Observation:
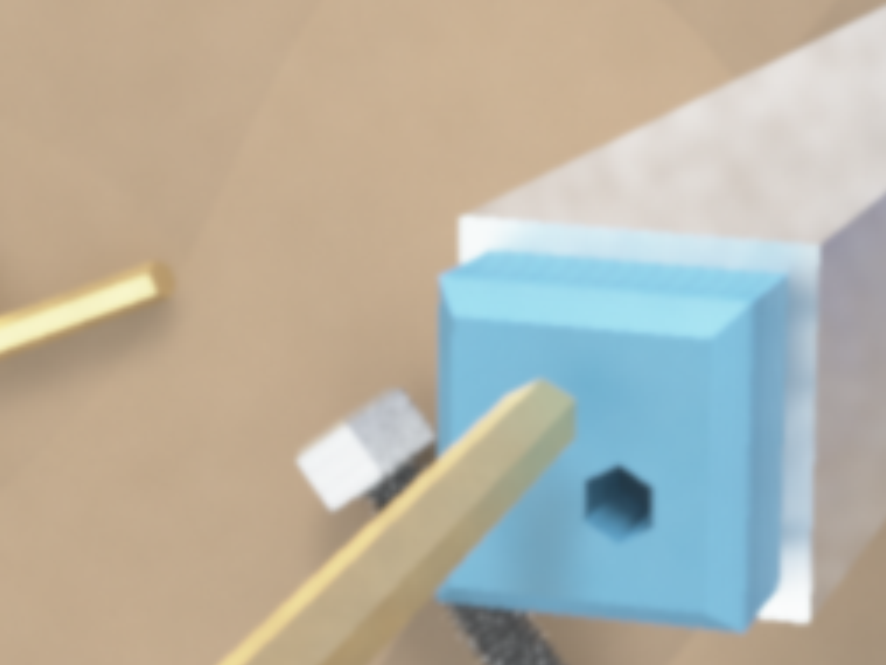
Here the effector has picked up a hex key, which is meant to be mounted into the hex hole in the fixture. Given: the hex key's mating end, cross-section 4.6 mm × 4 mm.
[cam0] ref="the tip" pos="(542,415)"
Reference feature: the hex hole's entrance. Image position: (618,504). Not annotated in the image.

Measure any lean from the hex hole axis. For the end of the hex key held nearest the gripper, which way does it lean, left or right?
right
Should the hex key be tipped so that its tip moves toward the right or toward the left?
Its tip should move toward the right.
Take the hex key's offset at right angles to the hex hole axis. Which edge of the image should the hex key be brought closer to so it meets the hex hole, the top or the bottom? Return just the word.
bottom
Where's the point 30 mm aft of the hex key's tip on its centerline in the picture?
(322,638)
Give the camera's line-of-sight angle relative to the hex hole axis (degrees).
30 degrees
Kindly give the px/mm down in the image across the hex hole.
16.5
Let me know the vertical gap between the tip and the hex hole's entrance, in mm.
3.2 mm
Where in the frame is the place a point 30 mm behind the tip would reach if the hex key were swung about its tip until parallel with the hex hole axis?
(249,634)
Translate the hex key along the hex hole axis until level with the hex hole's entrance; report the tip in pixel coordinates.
(566,398)
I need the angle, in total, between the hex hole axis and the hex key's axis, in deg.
6 degrees
